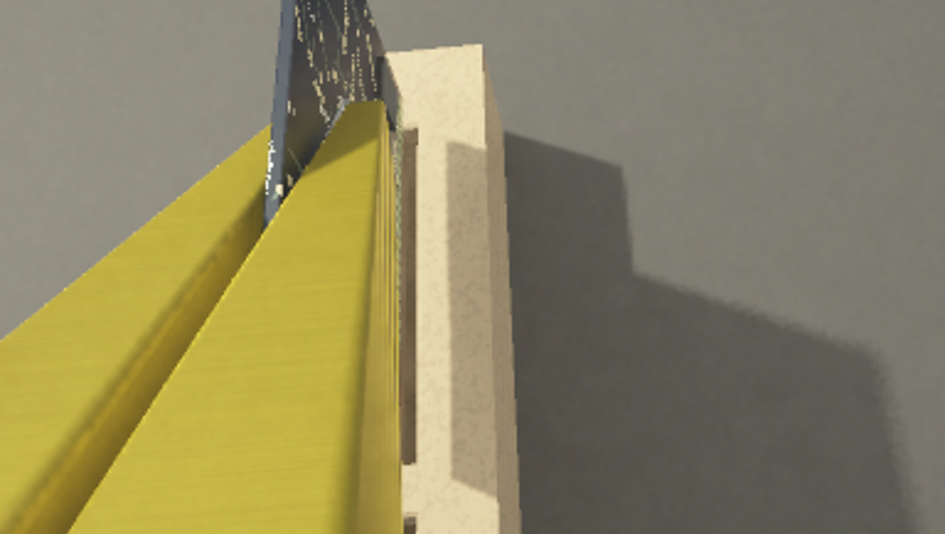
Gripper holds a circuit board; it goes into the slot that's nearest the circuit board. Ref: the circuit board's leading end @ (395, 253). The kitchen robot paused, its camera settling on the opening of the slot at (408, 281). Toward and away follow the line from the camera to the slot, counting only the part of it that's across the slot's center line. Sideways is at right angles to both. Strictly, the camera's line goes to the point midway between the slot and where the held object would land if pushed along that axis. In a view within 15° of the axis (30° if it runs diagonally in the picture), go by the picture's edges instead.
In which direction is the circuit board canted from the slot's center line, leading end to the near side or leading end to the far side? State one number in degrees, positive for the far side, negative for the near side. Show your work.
If it were straight, the circuit board would be seen about 25° from end-on
It's seen about 25° from end-on
Its top leans 25 - 25 = 0°
=> 0

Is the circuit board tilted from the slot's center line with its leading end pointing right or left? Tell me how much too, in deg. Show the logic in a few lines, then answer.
Leading end at (395, 253)
50 mm back along its center line: (314, 89)
If it were straight, that would be at (314, 90)
The difference has a component of 0.7 px right
At about 8.78 px/mm, that's 0.7 / 8.78 = 0.1 mm
Its top leans asin(0.1 / 50) = 0° that way
=> 0 deg

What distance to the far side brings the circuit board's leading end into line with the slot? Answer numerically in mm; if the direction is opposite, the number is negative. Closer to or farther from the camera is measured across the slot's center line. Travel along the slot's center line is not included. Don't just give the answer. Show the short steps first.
Leading end at (395, 253), slot at (408, 281)
Gap along the axis ≈ 10.2 mm
Pushed straight in, it lands at (407, 278)
Its miss has a component of 2.9 px to the far side
Scale that way ≈ 5.87 px/mm
Offset = 2.9 / 5.87 = 0.5 mm
=> -0.5

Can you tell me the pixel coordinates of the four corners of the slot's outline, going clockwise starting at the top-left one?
(401, 128), (417, 126), (416, 463), (397, 464)

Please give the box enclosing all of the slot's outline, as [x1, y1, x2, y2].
[397, 126, 417, 464]

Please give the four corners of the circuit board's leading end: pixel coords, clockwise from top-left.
(393, 103), (402, 102), (398, 432), (387, 433)

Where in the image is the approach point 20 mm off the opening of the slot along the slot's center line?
(382, 231)

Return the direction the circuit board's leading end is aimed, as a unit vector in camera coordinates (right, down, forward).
[0.08, 0.58, 0.81]
